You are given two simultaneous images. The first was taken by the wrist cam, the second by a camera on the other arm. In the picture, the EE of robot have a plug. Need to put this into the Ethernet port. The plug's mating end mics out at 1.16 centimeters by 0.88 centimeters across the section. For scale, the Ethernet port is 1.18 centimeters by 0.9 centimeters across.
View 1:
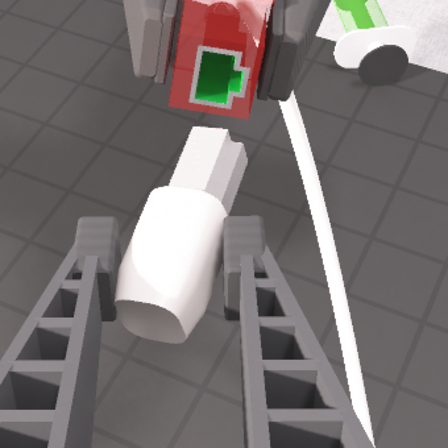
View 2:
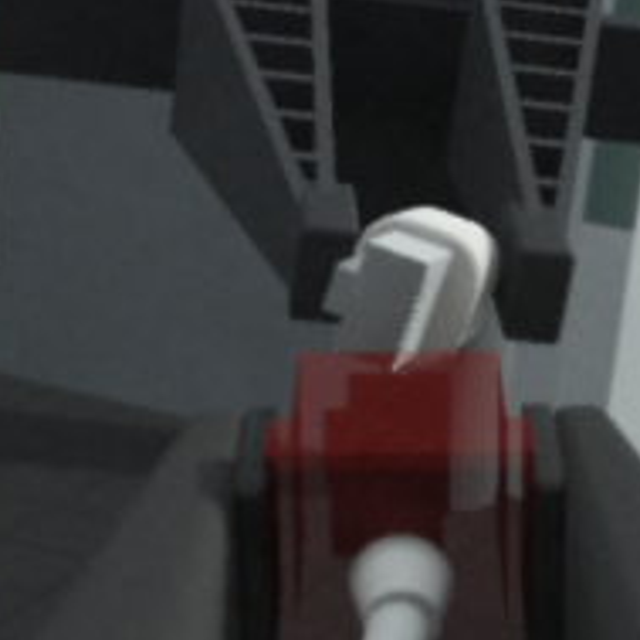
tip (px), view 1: (217, 148)
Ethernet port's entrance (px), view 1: (215, 77)
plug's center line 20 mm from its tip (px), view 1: (183, 236)
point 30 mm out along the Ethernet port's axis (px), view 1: (204, 170)
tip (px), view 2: (379, 306)
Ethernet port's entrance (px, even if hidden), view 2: (399, 445)
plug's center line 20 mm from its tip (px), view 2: (416, 287)
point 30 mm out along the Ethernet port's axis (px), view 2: (397, 318)
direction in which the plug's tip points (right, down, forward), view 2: [-0.19, 0.08, -0.98]
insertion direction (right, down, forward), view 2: [0.00, 0.34, -0.94]
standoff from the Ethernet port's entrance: 26.5 mm
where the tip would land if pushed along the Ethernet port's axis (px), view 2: (378, 417)
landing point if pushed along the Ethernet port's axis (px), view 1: (225, 68)
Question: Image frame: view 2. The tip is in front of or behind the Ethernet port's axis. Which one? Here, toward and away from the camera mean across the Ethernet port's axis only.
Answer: in front
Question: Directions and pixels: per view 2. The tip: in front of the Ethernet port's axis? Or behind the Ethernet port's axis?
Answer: in front
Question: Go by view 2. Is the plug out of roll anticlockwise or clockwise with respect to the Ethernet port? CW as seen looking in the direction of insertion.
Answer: anticlockwise
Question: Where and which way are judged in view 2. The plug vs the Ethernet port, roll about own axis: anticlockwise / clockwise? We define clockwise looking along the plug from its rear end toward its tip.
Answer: anticlockwise
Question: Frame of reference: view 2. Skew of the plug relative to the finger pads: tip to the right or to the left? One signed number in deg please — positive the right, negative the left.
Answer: -18
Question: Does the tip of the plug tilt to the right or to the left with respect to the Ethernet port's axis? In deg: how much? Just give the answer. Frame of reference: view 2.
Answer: left, 11°
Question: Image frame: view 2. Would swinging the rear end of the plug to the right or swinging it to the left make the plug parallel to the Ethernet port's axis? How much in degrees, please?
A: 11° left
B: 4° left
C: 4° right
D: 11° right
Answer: A
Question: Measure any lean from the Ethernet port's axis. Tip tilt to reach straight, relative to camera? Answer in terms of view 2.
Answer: 15° away from the camera.
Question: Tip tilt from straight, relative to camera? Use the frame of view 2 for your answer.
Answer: 15° toward the camera.
